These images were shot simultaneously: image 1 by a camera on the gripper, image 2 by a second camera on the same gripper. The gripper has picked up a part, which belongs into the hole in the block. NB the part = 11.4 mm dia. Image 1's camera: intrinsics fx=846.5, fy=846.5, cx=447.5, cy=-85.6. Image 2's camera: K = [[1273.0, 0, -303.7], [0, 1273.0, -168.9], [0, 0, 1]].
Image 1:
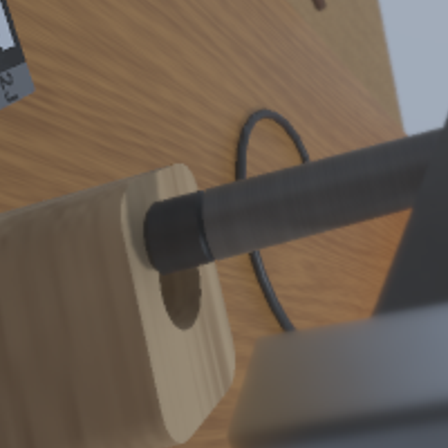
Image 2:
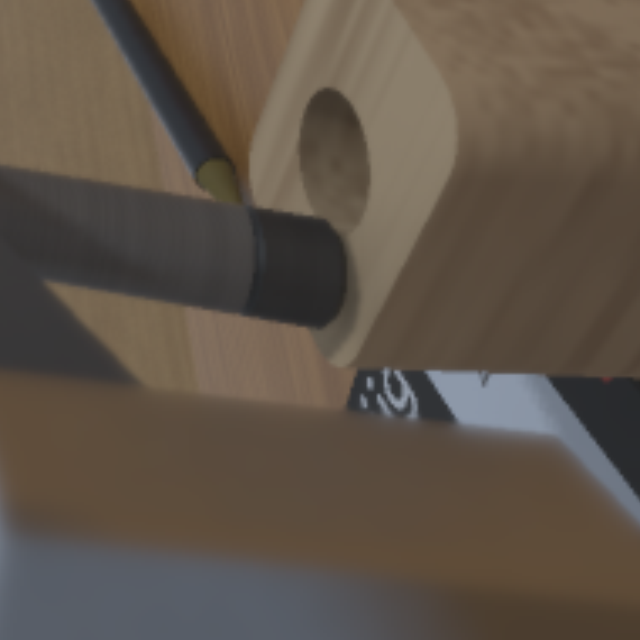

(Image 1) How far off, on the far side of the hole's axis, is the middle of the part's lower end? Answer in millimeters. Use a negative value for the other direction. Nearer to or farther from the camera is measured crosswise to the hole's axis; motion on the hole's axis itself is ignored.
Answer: -9

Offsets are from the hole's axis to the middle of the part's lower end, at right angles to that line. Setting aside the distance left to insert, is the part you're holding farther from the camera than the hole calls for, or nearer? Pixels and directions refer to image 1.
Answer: Nearer

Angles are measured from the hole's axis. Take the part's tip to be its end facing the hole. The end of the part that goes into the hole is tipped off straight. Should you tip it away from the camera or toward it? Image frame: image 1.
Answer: away

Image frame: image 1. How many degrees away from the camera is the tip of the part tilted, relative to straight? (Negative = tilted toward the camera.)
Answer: -9°
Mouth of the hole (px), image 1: (180, 280)
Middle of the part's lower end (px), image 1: (153, 239)
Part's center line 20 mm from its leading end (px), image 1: (275, 207)
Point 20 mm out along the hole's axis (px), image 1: (292, 250)
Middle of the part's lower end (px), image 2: (329, 274)
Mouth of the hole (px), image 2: (332, 160)
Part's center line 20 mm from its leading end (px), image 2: (137, 241)
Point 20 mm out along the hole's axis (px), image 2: (147, 154)
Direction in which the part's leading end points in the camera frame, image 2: [0.98, 0.14, -0.11]
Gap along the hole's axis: 1 mm
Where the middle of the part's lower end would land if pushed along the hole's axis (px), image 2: (337, 274)
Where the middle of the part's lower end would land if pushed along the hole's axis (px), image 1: (148, 241)
